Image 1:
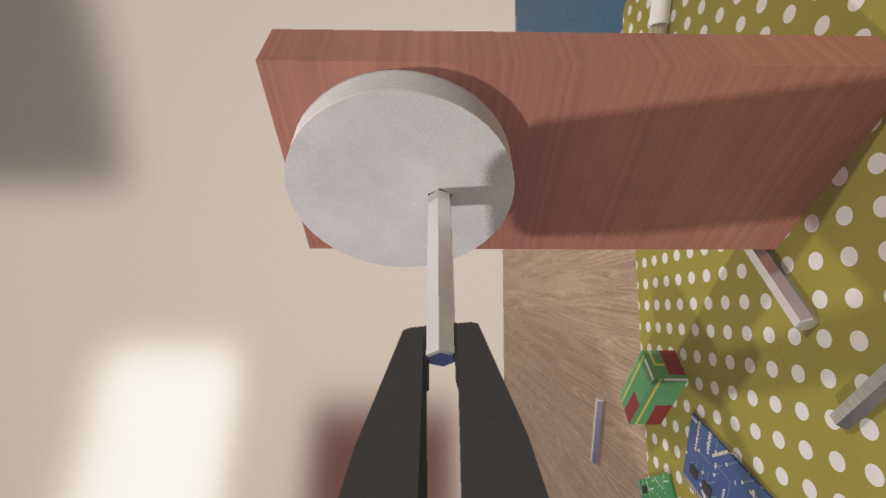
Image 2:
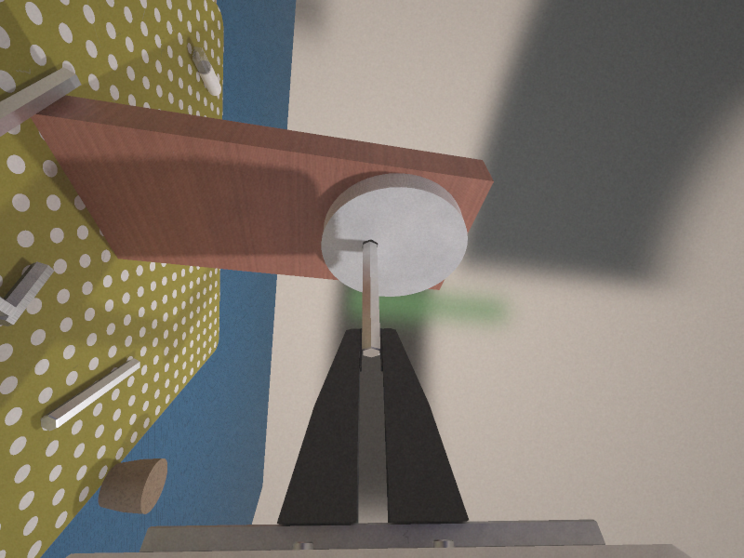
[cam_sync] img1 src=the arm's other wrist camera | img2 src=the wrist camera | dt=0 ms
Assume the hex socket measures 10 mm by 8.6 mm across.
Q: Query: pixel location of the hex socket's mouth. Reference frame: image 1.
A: x=439, y=198
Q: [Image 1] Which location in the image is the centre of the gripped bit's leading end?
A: x=439, y=197
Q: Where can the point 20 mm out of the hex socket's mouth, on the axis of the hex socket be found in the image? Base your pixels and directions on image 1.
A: x=440, y=237
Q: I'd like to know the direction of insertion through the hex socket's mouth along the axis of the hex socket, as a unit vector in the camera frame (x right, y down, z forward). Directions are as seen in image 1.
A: [-0.01, -0.74, 0.67]
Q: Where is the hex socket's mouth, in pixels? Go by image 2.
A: x=370, y=245
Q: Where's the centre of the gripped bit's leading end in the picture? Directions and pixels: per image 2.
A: x=370, y=246
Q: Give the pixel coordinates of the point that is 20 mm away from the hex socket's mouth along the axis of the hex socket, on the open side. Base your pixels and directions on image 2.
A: x=370, y=271
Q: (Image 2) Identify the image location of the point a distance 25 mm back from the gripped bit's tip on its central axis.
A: x=370, y=279
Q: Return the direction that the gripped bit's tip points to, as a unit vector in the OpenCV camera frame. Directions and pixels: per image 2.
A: [-0.01, -0.74, 0.67]
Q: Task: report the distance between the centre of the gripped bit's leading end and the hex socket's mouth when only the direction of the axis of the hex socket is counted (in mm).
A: 0.1 mm
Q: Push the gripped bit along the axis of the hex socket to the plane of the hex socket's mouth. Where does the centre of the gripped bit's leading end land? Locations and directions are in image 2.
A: x=370, y=246
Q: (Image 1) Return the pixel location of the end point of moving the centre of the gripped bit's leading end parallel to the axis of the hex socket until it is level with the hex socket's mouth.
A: x=439, y=197
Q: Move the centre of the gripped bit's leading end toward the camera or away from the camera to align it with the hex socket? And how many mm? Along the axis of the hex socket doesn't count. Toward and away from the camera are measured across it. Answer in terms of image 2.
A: Toward, 0.7 mm
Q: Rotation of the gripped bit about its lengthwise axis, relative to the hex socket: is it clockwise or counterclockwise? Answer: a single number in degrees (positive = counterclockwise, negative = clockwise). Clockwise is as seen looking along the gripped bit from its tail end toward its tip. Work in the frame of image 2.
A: +9
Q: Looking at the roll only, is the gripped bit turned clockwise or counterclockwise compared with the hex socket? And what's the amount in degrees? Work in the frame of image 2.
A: Counterclockwise, 9°
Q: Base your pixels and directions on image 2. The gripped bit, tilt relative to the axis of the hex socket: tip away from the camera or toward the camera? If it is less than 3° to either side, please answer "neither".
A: neither
